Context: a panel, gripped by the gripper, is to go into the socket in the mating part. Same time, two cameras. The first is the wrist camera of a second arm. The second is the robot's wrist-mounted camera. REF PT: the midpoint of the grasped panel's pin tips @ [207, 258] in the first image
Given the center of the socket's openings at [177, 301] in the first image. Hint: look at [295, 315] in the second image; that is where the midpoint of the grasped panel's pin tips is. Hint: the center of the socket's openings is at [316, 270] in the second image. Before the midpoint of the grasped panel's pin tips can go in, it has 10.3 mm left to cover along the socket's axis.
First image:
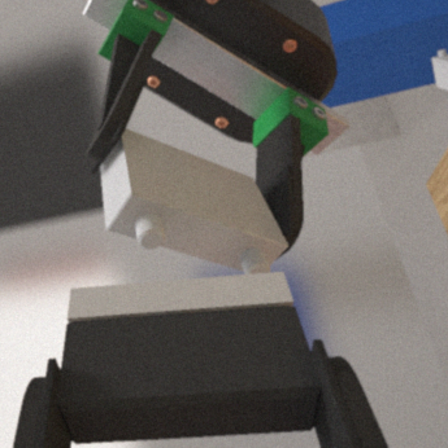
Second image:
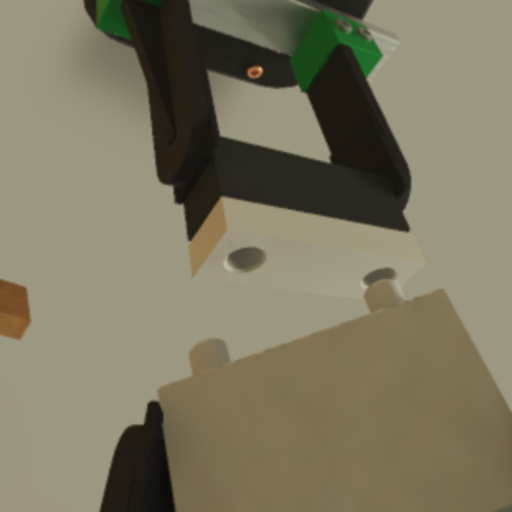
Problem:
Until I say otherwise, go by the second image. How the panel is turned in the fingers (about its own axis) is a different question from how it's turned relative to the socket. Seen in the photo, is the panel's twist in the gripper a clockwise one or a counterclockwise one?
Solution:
It's a clockwise twist.
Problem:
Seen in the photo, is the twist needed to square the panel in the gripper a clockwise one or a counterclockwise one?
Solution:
It's a counterclockwise twist.
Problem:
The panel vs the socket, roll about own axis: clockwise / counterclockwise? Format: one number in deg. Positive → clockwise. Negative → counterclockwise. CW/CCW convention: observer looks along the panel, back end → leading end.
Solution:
-34.9
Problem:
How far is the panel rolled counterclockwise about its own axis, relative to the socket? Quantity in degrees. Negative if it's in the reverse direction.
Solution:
34.9
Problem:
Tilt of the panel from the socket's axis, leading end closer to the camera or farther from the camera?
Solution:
closer
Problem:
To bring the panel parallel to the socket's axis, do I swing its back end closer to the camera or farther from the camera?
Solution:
closer
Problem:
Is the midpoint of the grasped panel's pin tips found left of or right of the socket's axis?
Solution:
left
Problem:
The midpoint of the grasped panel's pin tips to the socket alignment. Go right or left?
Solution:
right
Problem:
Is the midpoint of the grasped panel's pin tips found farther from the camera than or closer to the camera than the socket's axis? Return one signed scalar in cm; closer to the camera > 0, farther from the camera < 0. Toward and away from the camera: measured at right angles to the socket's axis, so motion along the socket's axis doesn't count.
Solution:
0.56
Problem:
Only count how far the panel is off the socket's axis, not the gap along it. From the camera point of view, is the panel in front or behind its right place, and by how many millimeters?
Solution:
In front, 5.6 mm
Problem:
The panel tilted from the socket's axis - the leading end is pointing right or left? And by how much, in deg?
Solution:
left, 4.6°
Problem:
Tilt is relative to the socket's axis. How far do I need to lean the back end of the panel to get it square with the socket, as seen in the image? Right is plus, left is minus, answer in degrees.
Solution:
-4.6°
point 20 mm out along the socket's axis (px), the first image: [170, 232]
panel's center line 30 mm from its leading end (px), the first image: [181, 177]
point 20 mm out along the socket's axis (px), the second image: [349, 377]
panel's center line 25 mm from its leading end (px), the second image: [353, 484]
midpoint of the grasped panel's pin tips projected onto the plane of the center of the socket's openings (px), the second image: [281, 263]
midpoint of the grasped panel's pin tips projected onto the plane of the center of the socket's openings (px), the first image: [214, 296]
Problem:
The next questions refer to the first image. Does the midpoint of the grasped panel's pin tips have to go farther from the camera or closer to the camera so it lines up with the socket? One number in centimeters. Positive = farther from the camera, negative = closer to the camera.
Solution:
0.03
